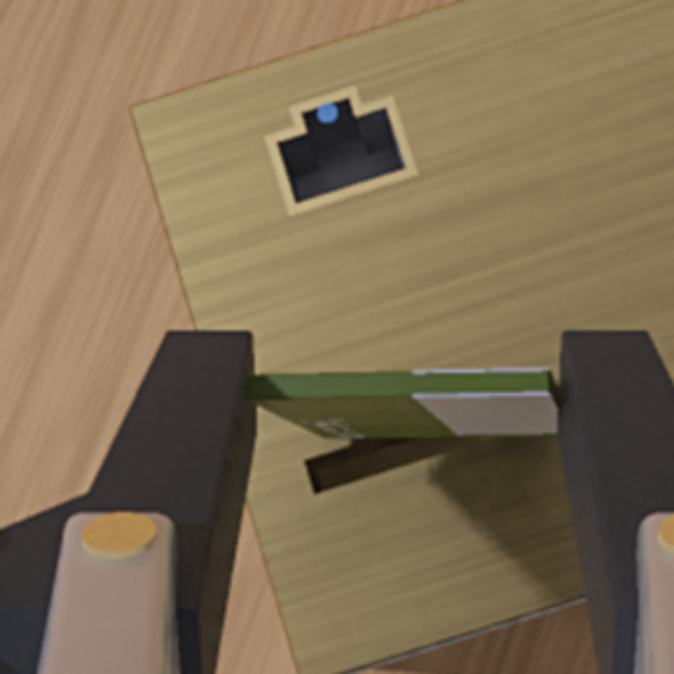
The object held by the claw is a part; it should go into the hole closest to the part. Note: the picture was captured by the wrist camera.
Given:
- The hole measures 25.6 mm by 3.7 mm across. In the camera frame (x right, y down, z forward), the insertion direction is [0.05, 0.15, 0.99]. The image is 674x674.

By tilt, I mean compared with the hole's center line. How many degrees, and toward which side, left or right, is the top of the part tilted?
5 degrees, left
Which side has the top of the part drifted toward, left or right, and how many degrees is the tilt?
Left, 5°
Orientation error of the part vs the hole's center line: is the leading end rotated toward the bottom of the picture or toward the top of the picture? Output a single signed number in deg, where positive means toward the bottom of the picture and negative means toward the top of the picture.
0
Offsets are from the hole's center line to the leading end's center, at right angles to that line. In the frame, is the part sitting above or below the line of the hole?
Above
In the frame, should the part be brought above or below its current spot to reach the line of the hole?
Below
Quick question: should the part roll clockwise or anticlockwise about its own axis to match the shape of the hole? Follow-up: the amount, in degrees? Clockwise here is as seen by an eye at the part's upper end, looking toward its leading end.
17° anticlockwise
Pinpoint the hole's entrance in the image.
[431, 438]
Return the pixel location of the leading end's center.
[445, 426]
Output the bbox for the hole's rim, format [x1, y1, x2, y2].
[303, 381, 559, 495]
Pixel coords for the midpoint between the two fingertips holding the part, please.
[407, 383]
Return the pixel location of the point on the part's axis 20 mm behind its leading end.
[417, 402]
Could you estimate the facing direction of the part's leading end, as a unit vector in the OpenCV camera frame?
[0.14, 0.15, 0.98]
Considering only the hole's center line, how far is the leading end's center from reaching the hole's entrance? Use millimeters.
Hard to tell when looking along the axis: about 0 to 13 mm. A side view would settle it.
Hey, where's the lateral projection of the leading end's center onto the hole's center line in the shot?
[429, 434]
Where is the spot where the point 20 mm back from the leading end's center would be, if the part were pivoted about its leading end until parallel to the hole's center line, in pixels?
[438, 401]
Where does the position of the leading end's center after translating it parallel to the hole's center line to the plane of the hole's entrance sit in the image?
[447, 430]
